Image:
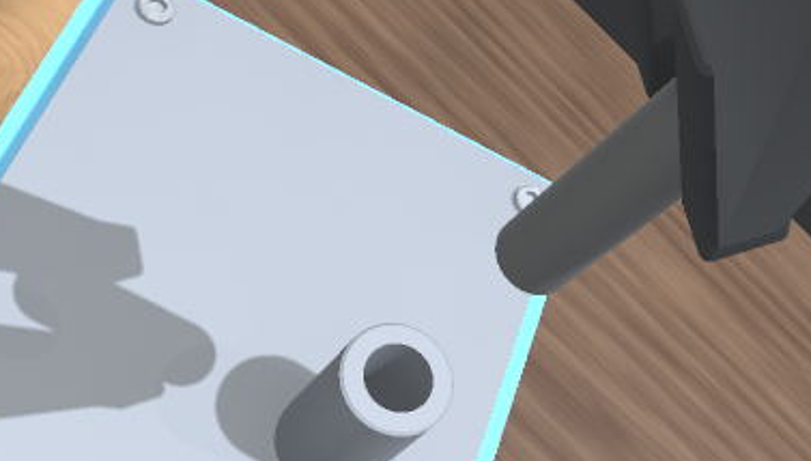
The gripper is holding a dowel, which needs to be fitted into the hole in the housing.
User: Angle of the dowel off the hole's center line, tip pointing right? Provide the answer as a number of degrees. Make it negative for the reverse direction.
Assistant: -1
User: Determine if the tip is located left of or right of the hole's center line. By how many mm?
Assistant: 0.0 mm
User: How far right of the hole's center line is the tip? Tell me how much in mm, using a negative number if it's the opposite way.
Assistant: 0.0
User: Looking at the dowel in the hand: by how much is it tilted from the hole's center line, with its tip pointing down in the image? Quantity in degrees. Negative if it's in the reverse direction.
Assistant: -2
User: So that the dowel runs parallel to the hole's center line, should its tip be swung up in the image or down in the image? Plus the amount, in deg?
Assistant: down, 2°
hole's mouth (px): [398, 377]
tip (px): [534, 255]
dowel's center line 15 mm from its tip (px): [601, 201]
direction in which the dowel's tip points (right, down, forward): [-0.55, 0.39, 0.73]
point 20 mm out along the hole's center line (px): [462, 320]
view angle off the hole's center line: 28°
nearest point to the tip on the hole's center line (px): [534, 254]
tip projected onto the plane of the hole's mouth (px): [398, 378]
